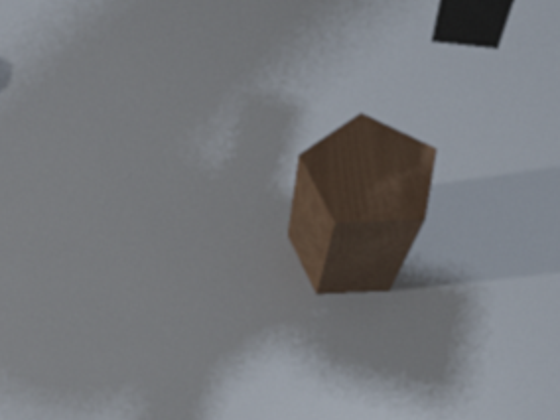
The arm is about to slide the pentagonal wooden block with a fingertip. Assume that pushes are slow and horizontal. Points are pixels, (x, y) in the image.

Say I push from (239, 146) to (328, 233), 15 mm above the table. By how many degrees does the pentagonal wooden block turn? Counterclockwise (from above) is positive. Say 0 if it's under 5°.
38
